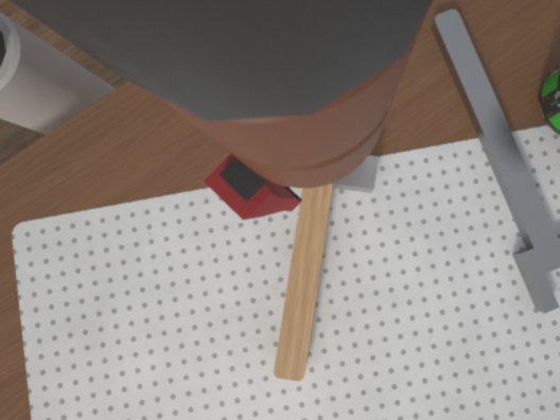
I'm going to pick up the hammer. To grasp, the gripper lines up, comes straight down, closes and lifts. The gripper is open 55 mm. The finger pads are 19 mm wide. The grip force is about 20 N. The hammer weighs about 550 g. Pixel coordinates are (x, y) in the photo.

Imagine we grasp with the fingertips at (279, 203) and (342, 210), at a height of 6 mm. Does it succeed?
Yes
